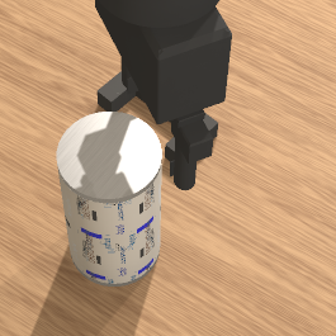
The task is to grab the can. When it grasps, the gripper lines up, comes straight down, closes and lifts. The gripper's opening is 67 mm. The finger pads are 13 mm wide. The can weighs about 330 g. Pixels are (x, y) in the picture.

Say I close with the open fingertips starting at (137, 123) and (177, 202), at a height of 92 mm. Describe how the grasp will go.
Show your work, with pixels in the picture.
Way in: clear.
The fingers overlap it by 30 mm from their tips.
They meet a corner or a slope.
That's too steep for friction to hold.
Answer: It slips out as the fingers close.
